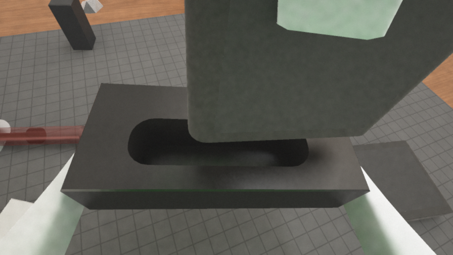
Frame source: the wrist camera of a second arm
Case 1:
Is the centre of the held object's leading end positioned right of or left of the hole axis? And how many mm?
right, 16.9 mm
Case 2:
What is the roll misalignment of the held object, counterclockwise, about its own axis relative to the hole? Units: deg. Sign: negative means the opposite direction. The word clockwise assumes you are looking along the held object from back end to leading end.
5
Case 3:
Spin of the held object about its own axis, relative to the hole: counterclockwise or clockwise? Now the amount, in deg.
counterclockwise, 5°
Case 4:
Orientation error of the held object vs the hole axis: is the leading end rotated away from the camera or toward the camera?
toward
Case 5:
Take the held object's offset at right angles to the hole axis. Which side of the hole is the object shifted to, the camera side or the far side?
The far side, 6.8 mm.
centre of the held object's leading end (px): [281, 122]
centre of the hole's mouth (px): [221, 141]
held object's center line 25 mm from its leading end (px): [315, 57]
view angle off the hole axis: 30°
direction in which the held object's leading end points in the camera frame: [-0.12, 0.59, 0.80]
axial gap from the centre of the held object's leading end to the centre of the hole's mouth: 13.2 mm
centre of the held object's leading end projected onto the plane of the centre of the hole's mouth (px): [270, 142]
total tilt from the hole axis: 3°
